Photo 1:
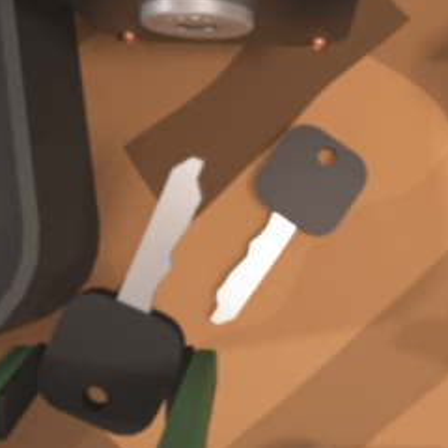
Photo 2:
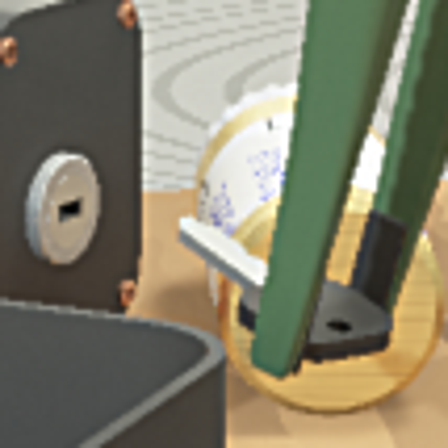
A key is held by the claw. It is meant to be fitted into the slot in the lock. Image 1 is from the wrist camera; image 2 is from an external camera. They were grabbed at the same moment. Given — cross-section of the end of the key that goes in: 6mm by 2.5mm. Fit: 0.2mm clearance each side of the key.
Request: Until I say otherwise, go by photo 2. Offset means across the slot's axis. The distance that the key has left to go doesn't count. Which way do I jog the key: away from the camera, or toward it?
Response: toward
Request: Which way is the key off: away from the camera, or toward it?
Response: away
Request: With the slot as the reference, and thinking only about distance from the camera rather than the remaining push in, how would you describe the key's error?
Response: Further from the camera than the target
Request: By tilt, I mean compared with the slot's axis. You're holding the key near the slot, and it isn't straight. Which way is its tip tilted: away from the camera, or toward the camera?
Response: away
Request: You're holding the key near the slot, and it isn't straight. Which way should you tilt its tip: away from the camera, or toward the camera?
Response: toward
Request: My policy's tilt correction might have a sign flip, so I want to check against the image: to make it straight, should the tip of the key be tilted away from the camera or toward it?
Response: The tip should be tilted toward the camera.
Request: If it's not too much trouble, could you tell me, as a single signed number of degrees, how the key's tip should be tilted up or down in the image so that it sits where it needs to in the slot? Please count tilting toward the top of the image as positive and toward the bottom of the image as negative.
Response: -18°
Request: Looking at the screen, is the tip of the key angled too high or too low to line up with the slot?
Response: Too high
